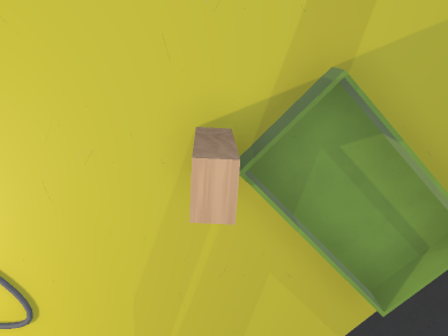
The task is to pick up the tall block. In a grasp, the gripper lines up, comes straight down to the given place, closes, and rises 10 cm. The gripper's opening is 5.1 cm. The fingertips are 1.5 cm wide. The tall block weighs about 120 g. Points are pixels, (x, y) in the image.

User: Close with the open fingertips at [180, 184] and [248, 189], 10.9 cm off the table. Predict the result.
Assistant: It's held firmly, and lifts cleanly.
